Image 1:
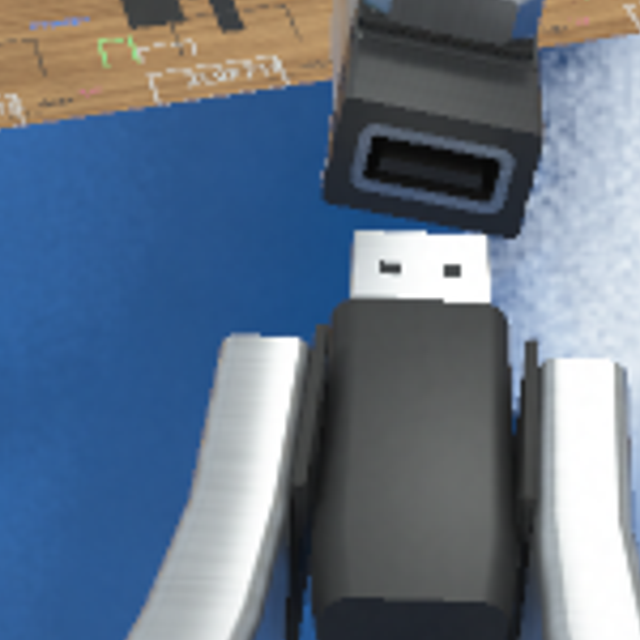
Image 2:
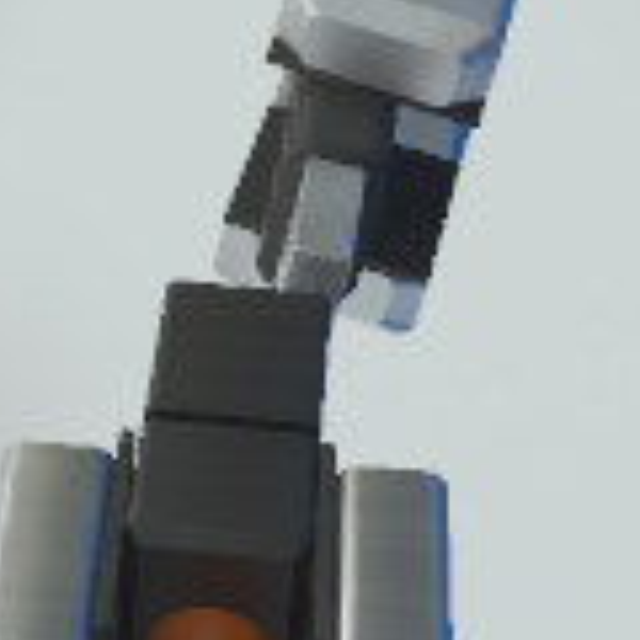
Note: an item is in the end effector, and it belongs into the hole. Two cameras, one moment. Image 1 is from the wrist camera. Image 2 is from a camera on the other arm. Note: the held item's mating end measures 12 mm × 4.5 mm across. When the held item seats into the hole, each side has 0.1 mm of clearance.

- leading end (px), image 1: [420, 252]
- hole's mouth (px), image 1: [432, 169]
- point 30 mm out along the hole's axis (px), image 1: [423, 357]
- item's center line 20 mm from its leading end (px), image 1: [417, 397]
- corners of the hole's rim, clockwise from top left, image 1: [372, 134], [502, 159], [491, 203], [362, 178]
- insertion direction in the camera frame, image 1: [-0.03, -0.36, 0.93]
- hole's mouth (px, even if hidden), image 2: [241, 393]
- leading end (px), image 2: [303, 320]
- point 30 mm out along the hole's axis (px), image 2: [272, 142]
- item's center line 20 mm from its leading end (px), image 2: [331, 165]
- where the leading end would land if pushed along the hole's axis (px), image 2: [296, 397]
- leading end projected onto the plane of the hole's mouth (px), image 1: [422, 204]
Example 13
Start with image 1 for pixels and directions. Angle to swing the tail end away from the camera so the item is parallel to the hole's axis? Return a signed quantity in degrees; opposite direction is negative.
-3
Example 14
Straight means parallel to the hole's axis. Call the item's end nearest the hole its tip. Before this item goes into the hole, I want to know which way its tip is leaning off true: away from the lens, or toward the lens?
Toward the lens
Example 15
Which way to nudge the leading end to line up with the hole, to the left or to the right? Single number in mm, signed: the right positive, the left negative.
0.7
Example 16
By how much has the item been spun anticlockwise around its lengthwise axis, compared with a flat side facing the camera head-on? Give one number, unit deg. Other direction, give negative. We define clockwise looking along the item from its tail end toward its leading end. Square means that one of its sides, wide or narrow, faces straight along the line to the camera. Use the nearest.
-3
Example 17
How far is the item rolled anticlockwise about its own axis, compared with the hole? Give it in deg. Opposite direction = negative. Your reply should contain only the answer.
8
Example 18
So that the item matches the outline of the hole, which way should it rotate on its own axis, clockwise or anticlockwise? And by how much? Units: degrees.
8° clockwise
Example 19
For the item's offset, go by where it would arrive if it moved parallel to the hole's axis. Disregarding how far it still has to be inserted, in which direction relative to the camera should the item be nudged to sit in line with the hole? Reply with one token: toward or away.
toward
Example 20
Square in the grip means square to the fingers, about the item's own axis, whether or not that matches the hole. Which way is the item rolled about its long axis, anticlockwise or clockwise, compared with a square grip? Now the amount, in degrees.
0°
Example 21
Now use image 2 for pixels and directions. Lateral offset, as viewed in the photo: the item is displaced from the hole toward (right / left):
Right
